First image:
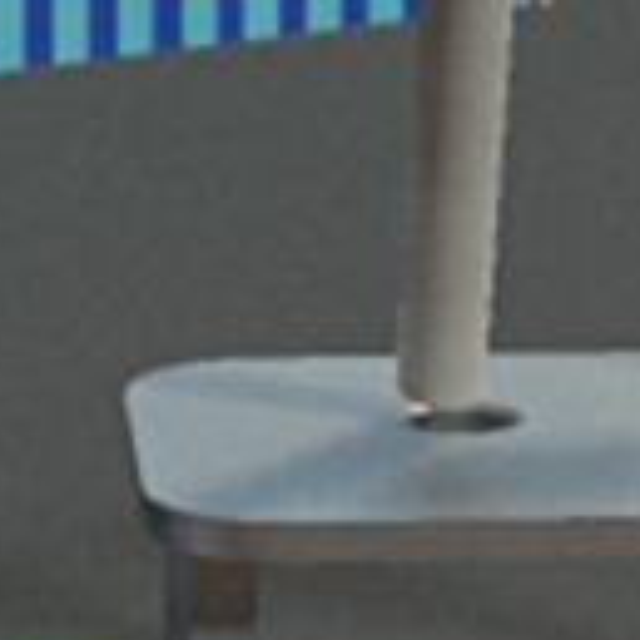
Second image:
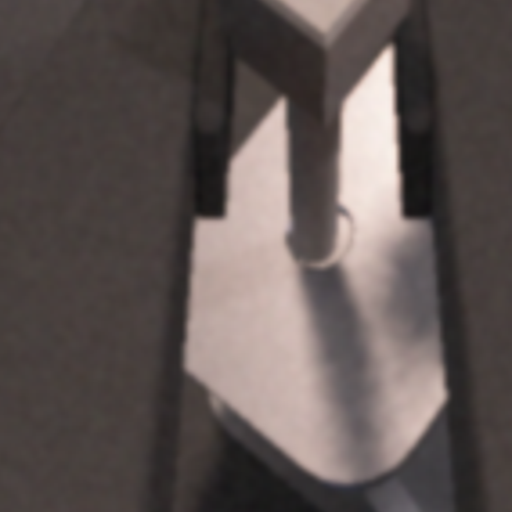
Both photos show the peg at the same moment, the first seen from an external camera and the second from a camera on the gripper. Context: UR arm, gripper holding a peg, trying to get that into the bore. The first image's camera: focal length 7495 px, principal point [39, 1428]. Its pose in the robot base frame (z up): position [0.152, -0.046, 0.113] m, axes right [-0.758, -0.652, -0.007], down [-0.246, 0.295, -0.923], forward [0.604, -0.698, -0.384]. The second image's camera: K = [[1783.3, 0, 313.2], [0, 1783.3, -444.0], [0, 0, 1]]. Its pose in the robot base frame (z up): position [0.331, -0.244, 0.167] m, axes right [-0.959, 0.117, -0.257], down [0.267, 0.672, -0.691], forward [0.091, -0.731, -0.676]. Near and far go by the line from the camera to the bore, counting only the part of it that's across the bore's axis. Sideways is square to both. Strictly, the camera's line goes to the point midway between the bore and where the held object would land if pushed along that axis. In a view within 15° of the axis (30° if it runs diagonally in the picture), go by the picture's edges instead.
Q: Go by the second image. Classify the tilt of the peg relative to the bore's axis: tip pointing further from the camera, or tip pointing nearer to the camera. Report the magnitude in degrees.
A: further, 17°

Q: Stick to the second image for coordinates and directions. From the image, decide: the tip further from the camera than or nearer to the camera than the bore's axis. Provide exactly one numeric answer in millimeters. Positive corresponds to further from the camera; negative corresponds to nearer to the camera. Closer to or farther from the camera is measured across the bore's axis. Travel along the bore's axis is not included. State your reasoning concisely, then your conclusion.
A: The second image: tip at [314, 240], bore at [319, 233]
The first image: tip at [439, 385], bore at [459, 416]
Let g be the gap along the axis, d the offset away from the second image's camera, and s the offset to the right in the second image
s ≈ -0.7 mm
In the second image it looks -0.2 mm out along the axis: 0.48 g + 0.88 d = -0.2
In the first image it looks 1.4 mm out along the axis: 0.97 g + 0.25 d - 0.07 s = 1.4
Solving: g = 1.7 mm, d = -1.1 mm
Final answer: -1.1

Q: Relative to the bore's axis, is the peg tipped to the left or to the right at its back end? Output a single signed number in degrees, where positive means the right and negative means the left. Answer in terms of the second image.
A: +8

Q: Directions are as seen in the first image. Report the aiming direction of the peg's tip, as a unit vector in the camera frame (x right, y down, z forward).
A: [-0.03, 0.76, 0.65]

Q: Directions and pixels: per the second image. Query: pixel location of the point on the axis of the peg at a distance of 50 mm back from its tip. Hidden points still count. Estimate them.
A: [314, 34]

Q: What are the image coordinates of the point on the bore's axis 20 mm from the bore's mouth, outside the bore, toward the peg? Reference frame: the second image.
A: [255, 124]

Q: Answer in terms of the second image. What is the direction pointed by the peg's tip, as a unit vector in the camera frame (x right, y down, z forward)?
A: [0.00, 0.57, 0.82]

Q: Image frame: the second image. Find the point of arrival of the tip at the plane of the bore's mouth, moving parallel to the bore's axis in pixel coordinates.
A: [319, 248]

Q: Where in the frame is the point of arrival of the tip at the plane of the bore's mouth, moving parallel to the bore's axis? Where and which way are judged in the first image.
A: [438, 421]
